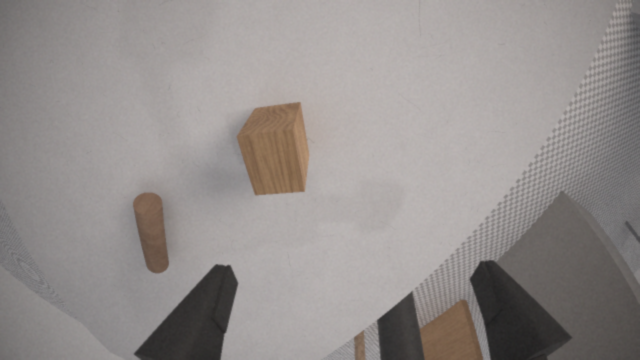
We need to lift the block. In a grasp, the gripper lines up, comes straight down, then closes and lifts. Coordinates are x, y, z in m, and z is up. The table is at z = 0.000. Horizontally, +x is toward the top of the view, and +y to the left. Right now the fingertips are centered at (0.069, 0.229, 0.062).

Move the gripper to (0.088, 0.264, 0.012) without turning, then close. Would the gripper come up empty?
No.

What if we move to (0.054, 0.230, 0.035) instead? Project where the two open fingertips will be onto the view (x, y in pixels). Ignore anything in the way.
(252, 249) and (446, 247)

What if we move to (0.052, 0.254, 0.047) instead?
(204, 263) and (407, 268)

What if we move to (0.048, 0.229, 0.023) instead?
(259, 239) and (438, 238)

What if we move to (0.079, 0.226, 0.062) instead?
(236, 261) and (487, 256)
